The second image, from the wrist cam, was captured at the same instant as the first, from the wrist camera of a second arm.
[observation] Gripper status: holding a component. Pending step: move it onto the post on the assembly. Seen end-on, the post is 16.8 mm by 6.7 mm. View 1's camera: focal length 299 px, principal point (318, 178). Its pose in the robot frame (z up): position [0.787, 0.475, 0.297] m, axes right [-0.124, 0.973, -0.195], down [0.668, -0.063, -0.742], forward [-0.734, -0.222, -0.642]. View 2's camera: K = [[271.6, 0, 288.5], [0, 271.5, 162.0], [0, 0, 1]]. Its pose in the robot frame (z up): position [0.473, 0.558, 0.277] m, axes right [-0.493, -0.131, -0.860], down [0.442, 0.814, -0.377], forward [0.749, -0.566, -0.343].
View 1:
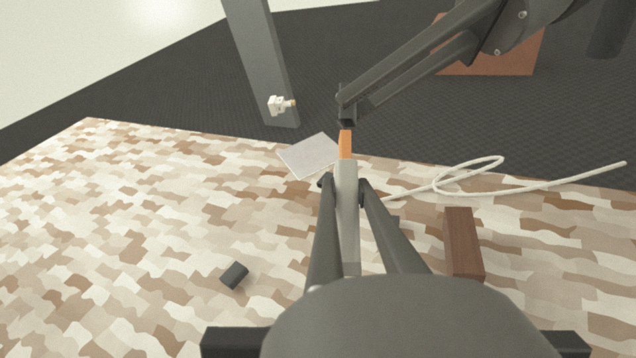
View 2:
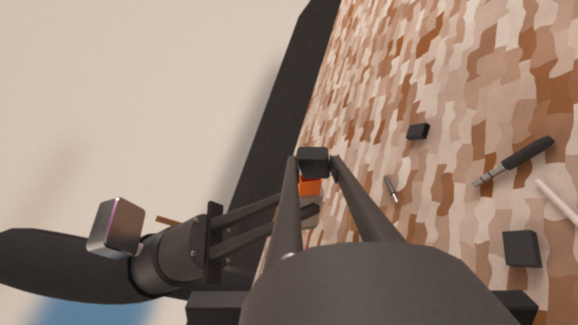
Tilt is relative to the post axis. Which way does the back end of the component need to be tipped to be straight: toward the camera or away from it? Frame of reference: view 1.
The back end needs to be tipped away from the camera.
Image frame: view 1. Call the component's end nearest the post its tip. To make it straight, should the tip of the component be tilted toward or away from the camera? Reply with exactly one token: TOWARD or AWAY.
TOWARD
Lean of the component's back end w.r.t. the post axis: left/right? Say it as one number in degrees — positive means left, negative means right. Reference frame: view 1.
-2
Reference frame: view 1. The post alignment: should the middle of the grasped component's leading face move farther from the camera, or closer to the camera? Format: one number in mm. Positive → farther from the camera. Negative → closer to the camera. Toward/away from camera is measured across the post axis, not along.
-3.1
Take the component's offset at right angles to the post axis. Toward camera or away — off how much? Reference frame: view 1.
3.1 mm away from the camera.
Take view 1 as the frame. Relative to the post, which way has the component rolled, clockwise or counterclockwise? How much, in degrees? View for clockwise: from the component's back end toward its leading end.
Clockwise, 15°
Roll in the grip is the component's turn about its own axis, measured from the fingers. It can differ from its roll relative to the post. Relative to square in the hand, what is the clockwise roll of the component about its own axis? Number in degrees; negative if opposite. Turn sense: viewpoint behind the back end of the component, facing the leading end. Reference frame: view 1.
9
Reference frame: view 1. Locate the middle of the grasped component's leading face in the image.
(347, 123)
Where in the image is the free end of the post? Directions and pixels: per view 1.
(344, 135)
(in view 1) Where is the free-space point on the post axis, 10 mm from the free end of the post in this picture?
(344, 122)
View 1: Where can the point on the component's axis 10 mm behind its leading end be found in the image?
(347, 108)
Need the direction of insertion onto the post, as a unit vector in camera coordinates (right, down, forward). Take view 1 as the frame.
[-0.01, 0.95, -0.32]
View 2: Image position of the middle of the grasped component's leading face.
(316, 172)
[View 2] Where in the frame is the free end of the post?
(310, 177)
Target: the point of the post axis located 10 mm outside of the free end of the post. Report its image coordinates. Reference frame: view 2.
(311, 170)
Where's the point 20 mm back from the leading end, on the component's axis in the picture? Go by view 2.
(312, 157)
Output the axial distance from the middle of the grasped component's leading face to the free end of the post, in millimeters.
10.9 mm
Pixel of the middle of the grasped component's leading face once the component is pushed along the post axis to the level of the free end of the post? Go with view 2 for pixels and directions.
(314, 180)
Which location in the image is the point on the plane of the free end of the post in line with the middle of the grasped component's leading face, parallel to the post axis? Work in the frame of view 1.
(348, 137)
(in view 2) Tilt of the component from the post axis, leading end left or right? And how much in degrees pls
Right, 10°
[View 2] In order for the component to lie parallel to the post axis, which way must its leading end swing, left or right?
Left
